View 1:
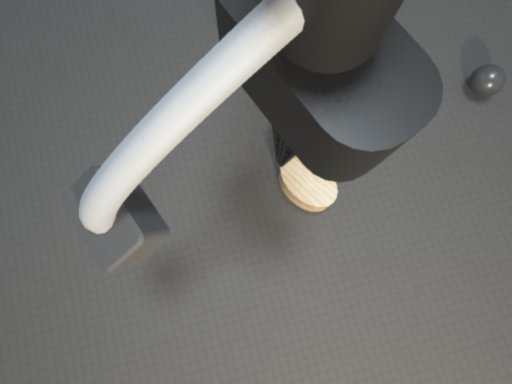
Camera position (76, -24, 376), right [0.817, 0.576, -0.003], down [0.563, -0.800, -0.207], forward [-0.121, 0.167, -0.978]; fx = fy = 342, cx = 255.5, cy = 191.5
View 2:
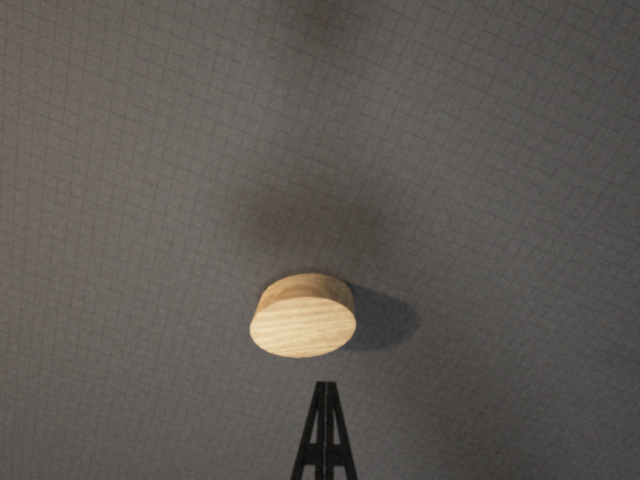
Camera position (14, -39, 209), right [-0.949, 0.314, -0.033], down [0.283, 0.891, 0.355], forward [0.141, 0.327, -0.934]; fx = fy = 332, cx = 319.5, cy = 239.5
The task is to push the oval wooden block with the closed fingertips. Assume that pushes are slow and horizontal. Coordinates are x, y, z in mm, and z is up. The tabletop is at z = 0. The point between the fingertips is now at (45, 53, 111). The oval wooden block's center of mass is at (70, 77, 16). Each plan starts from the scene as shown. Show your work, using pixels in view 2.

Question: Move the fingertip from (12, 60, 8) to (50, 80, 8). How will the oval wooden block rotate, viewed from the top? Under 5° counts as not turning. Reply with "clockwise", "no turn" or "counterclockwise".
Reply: Center of mass: (304, 314)
Path: (378, 264) to (332, 303)
Looking along the push, its line passes 12 mm left of the center of mass.
Pushing on the left turns it clockwise.
Answer: clockwise

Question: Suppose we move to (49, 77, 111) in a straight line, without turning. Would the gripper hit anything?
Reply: Path of the gripper's tip: (326, 386) to (336, 432)
Height above the table: 111 mm to 111 mm
Nothing is in the way.
Answer: No.

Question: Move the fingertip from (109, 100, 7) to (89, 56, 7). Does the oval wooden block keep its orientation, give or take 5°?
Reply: Center of mass: (304, 314)
Path: (266, 345) to (269, 289)
Looking along the push, its line passes 26 mm left of the center of mass.
Pushing on the left turns it clockwise.
Answer: No

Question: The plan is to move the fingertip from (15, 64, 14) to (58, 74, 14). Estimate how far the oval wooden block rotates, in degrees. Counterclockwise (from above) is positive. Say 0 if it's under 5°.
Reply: Center of mass: (304, 314)
Path: (378, 274) to (319, 304)
The line of the push goes through the center of mass.
That leaves almost no lever to turn it.
Answer: 0

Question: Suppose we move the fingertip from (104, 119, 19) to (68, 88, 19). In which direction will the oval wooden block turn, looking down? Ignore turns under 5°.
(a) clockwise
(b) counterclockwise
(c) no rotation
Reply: Center of mass: (304, 314)
Path: (278, 375) to (312, 329)
Looking along the push, its line passes 10 mm right of the center of mass.
Pushing on the right turns it counterclockwise.
Answer: b

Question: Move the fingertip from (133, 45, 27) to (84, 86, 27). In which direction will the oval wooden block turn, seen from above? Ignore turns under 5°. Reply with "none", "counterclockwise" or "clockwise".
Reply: Center of mass: (304, 314)
Path: (194, 307) to (288, 339)
Looking along the push, its line passes 15 mm right of the center of mass.
Pushing on the right turns it counterclockwise.
Answer: counterclockwise

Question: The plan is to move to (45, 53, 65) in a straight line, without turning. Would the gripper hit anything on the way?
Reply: Path of the gripper's tip: (326, 386) to (327, 317)
Height above the table: 111 mm to 65 mm
Nothing is in the way.
Answer: No
